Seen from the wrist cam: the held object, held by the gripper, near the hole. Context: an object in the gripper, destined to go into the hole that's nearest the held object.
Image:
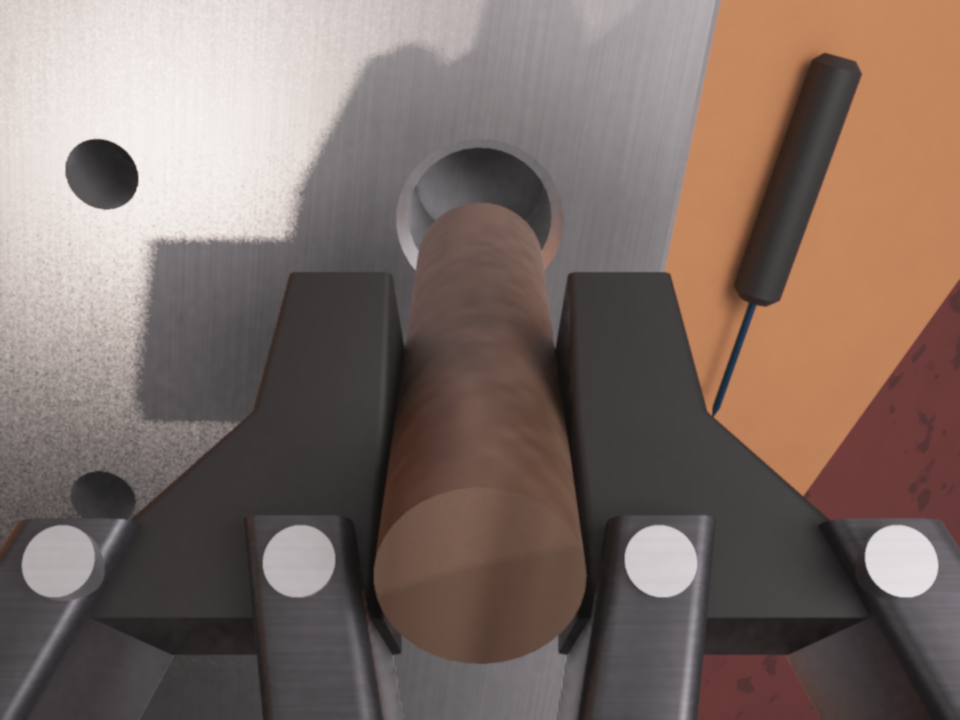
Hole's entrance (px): (479, 221)
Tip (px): (479, 262)
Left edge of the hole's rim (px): (407, 221)
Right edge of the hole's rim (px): (552, 221)
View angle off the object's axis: 20°
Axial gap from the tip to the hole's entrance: 14 mm
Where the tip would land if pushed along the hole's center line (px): (479, 220)

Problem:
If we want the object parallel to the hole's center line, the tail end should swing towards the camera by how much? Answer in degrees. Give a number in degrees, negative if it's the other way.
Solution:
0

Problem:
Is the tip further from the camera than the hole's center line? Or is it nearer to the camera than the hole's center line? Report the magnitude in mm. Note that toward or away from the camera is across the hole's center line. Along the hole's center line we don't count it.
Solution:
0 mm
